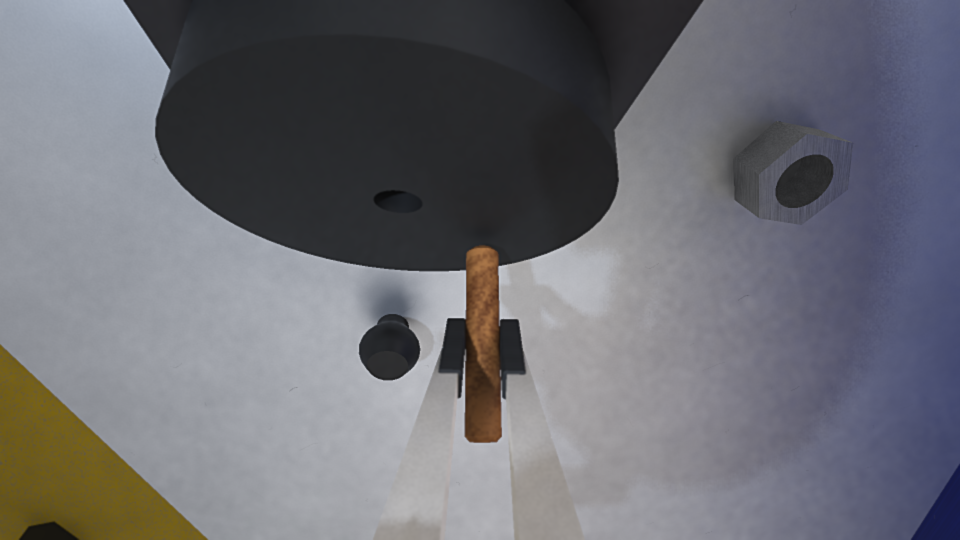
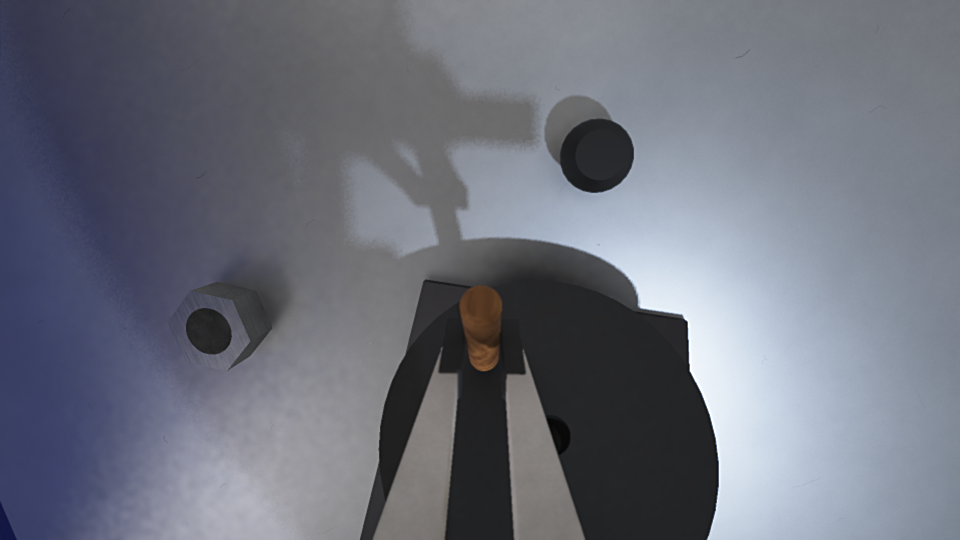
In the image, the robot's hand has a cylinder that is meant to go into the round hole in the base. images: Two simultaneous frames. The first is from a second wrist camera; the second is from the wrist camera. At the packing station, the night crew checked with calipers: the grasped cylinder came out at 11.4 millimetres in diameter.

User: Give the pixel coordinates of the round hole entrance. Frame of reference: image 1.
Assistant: (398, 202)

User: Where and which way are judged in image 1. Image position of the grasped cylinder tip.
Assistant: (482, 250)

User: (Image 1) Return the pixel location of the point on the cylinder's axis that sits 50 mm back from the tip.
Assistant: (482, 395)

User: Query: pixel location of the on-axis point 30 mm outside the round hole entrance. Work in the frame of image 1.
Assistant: (389, 298)

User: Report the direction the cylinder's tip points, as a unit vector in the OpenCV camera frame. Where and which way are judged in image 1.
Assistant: [0.00, -0.93, 0.38]

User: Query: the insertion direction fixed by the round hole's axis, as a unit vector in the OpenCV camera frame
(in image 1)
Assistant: [0.02, -0.94, 0.33]

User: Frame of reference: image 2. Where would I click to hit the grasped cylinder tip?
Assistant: (484, 357)

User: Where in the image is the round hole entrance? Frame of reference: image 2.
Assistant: (551, 435)

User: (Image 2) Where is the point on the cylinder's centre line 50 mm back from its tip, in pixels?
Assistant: (481, 319)

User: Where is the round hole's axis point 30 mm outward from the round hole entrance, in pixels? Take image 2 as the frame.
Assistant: (564, 423)

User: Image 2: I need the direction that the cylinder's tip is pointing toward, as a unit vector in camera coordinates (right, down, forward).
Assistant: [0.02, 0.40, 0.92]

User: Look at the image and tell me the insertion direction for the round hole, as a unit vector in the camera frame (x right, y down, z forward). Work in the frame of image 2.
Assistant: [0.00, 0.45, 0.89]

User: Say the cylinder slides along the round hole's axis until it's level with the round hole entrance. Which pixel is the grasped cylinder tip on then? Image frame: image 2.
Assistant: (483, 359)

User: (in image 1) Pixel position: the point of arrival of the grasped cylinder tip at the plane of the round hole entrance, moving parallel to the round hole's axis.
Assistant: (482, 240)

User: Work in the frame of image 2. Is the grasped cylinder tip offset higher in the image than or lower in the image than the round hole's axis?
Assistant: Higher

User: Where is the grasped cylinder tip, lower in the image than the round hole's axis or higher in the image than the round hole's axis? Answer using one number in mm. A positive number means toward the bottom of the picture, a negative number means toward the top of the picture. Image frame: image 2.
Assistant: -28.5

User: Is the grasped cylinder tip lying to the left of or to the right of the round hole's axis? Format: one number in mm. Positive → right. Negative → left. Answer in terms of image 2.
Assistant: -24.9

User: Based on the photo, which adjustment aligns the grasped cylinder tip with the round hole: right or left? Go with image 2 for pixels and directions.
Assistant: Right

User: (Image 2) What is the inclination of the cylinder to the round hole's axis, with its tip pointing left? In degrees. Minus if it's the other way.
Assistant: -1

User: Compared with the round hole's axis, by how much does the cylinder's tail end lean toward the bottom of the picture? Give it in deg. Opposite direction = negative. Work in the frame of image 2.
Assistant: 3

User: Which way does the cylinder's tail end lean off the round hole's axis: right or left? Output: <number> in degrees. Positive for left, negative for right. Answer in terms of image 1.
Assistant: -1
